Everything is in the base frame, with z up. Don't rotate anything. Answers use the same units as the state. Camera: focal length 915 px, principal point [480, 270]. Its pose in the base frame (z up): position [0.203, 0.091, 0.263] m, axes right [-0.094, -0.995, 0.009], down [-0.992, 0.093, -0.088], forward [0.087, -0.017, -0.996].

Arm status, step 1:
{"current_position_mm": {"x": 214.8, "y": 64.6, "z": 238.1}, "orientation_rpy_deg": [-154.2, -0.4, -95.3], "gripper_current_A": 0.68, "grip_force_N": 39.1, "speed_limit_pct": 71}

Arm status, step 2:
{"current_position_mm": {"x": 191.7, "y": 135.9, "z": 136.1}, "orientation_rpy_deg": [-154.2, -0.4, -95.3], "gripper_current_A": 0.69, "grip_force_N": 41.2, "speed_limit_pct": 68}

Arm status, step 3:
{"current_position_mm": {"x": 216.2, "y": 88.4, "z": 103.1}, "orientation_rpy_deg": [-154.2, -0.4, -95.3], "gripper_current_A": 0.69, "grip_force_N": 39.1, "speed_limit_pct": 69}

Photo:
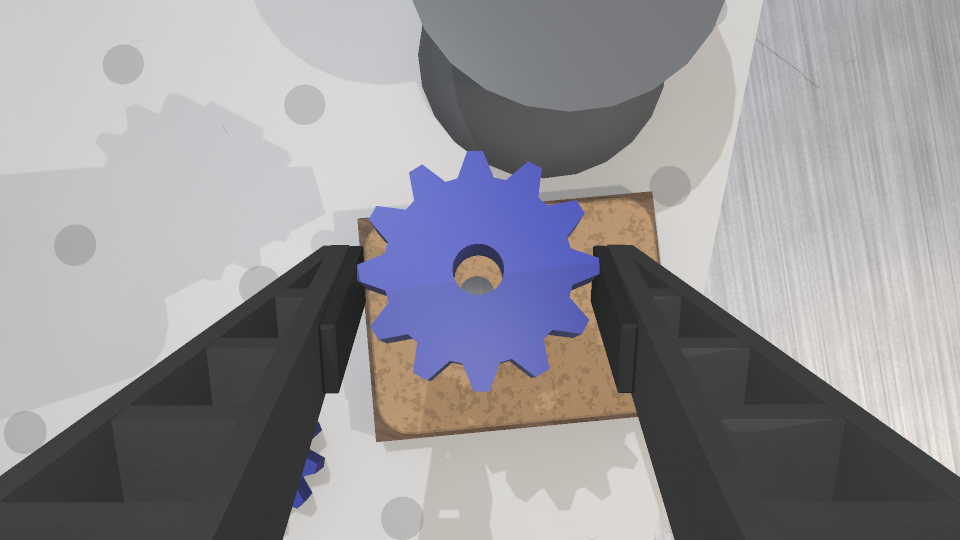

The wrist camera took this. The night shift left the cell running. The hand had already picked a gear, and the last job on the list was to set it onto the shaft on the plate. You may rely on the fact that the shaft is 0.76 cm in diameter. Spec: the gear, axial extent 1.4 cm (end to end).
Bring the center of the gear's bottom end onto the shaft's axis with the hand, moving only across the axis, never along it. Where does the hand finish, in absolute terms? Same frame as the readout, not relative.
{"x": 216.0, "y": 88.4, "z": 103.1}
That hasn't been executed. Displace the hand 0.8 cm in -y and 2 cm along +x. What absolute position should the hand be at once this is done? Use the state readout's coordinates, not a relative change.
{"x": 236.2, "y": 80.4, "z": 103.1}
